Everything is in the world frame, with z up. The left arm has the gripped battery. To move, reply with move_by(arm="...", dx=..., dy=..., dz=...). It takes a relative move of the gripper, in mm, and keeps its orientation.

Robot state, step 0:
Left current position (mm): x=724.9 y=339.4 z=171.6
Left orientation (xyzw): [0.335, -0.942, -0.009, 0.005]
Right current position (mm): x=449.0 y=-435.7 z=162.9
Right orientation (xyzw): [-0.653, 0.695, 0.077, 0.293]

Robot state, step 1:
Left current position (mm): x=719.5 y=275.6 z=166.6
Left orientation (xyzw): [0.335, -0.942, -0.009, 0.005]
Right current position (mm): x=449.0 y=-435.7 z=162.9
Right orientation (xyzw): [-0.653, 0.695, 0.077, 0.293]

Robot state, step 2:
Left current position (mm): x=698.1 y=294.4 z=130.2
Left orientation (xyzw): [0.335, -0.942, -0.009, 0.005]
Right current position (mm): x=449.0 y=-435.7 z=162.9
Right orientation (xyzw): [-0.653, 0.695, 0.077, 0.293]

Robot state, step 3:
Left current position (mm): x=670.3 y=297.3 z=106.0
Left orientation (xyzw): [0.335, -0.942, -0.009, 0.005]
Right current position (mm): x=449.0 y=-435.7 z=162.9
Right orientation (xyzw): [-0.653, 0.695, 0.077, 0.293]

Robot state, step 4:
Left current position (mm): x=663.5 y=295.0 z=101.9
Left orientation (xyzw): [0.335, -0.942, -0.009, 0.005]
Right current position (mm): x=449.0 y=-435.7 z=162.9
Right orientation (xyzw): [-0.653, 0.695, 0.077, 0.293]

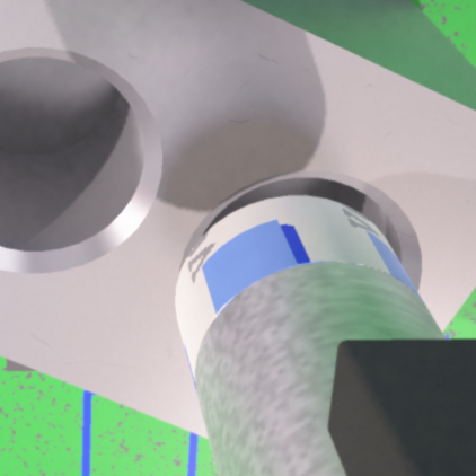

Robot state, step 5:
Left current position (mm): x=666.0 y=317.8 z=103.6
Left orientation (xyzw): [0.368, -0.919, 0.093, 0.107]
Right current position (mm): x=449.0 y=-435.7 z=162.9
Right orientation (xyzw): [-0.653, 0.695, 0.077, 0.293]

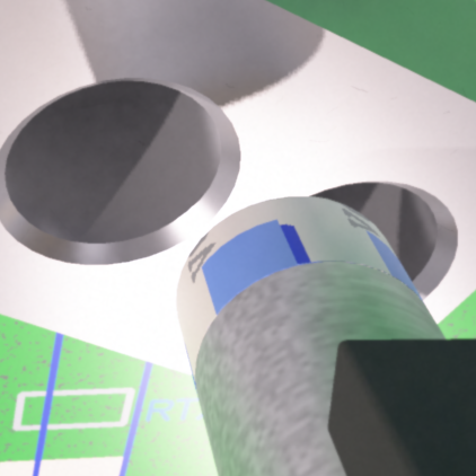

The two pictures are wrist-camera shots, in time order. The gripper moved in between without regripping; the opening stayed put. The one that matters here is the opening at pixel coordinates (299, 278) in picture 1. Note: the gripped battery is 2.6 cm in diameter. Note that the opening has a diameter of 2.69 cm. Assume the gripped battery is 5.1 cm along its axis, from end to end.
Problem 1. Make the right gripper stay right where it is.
move_by(arm="right", dx=0.0, dy=0.0, dz=0.0)
